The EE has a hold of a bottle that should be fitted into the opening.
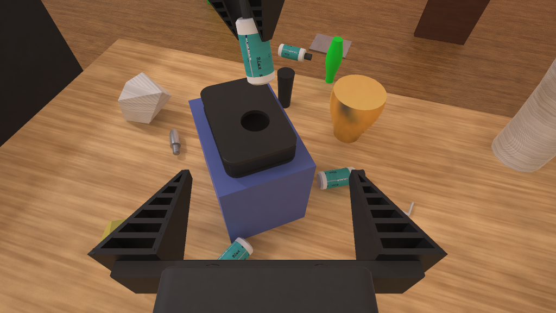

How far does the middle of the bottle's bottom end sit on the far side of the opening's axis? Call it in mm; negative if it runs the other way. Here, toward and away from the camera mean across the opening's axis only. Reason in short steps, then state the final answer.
Leading end at (261, 80), opening at (255, 120)
Gap along the axis ≈ 39.0 mm
Pushed straight in, it lands at (262, 115)
Its miss has a component of 5.1 px further from the camera
Scale that way ≈ 0.8 px/mm
Offset = 5.1 / 0.8 = 6.4 mm
Answer: 6.4
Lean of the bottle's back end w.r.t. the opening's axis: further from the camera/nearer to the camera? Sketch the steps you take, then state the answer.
If it were straight, the bottle would be seen about 51° from end-on
It's seen about 71° from end-on
Its back end leans 71 - 51 = 20° further from the camera, so its leading end points nearer to the camera
Answer: Further
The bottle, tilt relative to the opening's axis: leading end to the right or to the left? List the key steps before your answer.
Leading end at (261, 80)
50 mm back along its center line: (249, 13)
If it were straight, that would be at (260, 20)
The difference has a component of 10.9 px to the left
At about 1.45 px/mm, that's 10.9 / 1.45 = 7.5 mm
Its back end leans asin(7.5 / 50) = 9° that way, so its leading end points to the right
Answer: Right
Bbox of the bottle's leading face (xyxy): [250, 76, 272, 85]
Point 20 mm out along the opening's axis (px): (254, 104)
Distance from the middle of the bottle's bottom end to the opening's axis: 9.2 mm
